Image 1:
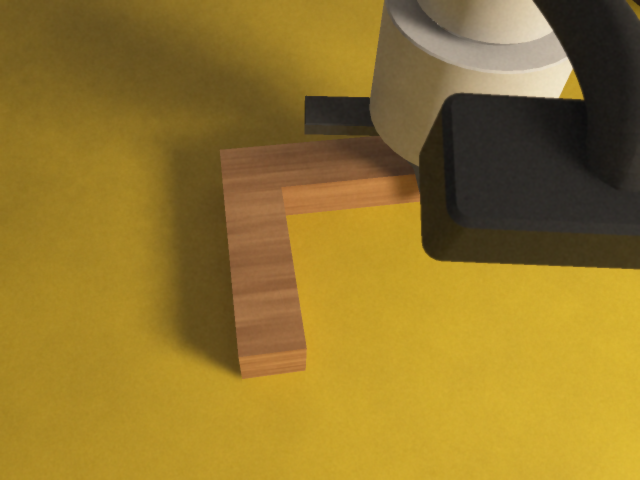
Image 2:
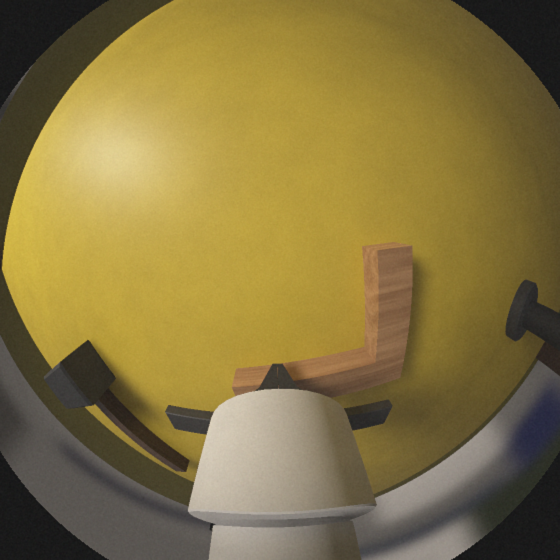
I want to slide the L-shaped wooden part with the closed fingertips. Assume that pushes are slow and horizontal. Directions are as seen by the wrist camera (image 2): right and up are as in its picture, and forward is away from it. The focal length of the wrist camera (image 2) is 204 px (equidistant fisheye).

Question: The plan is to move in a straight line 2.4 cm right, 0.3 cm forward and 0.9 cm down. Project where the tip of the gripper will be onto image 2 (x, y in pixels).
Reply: (311, 374)

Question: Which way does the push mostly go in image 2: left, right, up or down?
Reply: right

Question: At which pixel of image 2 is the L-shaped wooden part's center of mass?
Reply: (346, 352)

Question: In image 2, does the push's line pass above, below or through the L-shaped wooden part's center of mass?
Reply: Below it

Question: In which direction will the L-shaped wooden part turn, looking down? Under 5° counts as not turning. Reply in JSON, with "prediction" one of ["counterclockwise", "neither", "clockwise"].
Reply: {"prediction": "counterclockwise"}

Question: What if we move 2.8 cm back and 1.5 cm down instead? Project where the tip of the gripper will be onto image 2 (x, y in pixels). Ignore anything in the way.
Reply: (277, 406)

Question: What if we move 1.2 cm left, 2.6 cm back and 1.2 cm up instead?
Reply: (255, 363)

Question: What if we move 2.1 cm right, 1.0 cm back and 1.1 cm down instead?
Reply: (310, 385)
